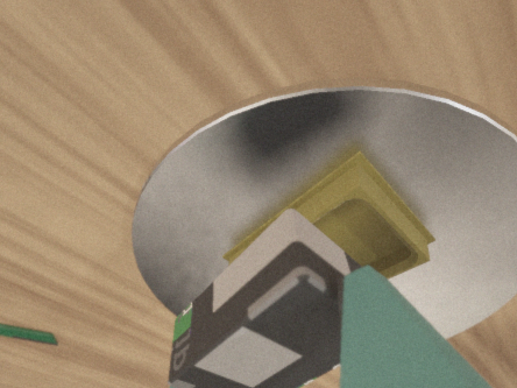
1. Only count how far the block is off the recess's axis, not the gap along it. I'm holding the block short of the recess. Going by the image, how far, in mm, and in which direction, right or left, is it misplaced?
16.4 mm, left

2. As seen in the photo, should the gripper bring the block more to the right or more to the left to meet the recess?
It should bring it more to the right.

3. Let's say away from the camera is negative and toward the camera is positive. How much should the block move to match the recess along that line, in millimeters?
-18.4 mm

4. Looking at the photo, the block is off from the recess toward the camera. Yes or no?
Yes

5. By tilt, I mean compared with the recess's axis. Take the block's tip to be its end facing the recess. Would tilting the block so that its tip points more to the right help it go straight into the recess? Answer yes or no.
yes

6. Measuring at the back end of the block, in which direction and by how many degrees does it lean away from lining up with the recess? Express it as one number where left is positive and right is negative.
-9°

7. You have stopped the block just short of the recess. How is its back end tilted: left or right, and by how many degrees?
Right, 9°

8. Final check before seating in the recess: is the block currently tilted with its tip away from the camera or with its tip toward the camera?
It is tilted with its tip 11° away from the camera.
